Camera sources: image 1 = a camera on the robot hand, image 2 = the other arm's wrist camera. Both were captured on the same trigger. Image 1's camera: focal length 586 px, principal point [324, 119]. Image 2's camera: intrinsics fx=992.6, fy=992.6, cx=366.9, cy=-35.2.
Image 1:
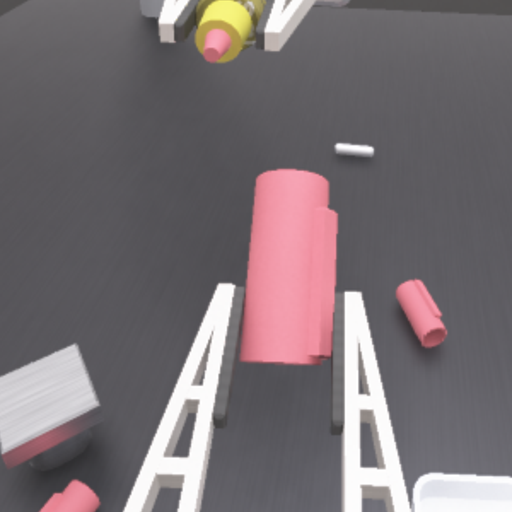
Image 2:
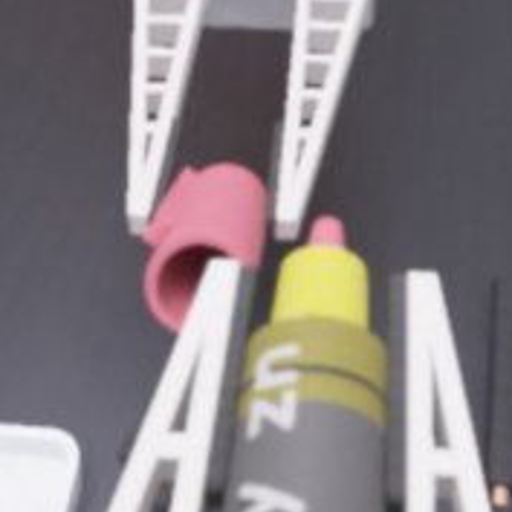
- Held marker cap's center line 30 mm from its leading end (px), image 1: [282, 328]
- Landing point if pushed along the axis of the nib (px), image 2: [190, 332]
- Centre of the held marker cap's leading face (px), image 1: [292, 181]
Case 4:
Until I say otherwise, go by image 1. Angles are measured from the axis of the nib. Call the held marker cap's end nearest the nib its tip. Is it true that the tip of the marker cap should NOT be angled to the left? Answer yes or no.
yes
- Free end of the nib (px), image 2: [327, 226]
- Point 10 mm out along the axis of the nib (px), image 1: [200, 78]
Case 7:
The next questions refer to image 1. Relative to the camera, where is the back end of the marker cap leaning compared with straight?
Away from the camera
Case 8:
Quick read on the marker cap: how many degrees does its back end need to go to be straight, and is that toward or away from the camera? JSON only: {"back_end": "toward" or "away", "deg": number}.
{"back_end": "toward", "deg": 32}
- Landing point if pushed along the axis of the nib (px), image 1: [296, 160]
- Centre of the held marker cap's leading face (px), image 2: [199, 285]
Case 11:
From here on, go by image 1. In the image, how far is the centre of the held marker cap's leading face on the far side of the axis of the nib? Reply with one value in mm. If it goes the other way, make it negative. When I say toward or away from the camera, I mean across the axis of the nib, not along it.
20
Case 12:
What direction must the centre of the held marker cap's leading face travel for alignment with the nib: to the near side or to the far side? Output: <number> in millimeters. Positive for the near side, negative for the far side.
20
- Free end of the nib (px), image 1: [211, 55]
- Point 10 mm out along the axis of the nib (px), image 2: [333, 164]
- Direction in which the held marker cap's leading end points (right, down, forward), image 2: [0.04, 0.07, -1.00]
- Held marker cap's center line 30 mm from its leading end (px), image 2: [221, 218]
